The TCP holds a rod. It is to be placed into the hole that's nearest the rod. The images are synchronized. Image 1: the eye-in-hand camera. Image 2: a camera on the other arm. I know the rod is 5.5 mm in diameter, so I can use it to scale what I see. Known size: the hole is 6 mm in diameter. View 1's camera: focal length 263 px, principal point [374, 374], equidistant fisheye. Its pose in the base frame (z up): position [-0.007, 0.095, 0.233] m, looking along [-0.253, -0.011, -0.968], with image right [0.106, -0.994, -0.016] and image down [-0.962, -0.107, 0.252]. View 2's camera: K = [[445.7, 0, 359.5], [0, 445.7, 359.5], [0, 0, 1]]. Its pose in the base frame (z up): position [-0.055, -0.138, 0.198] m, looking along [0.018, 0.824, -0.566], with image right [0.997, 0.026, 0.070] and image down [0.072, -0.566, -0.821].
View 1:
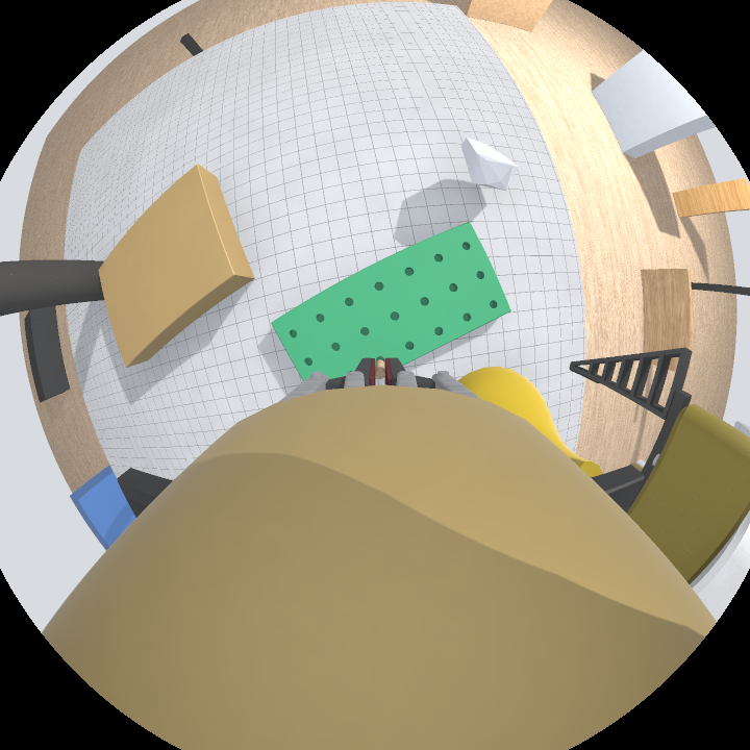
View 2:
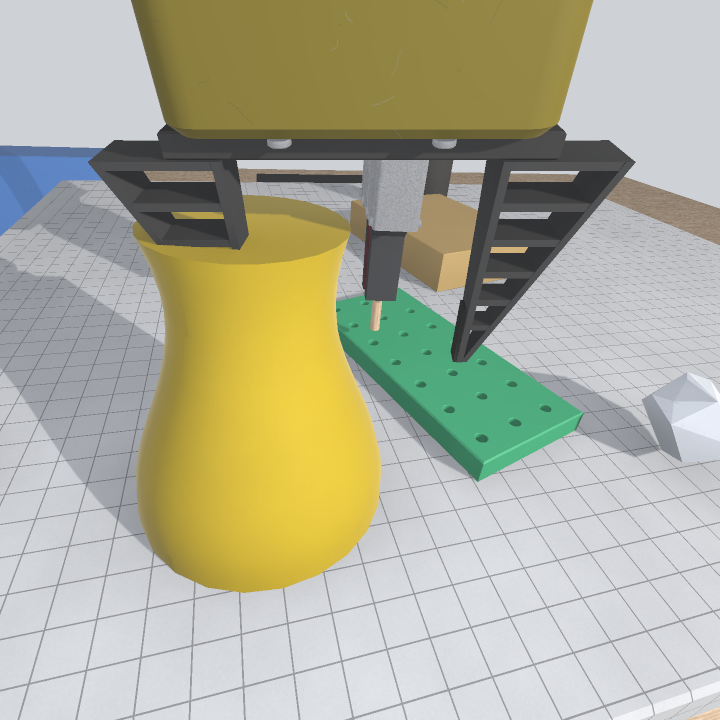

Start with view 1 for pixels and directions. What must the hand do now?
It's lined up and straight, so slide it straight in.
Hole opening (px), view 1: [380, 360]
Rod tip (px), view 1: [380, 363]
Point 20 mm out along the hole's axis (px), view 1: [380, 367]
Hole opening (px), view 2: [373, 342]
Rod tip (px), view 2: [374, 328]
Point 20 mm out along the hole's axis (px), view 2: [376, 313]
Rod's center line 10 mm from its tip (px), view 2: [376, 313]
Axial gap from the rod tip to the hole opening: 9.9 mm
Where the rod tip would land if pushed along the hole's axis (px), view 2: [373, 342]
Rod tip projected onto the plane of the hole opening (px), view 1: [380, 360]
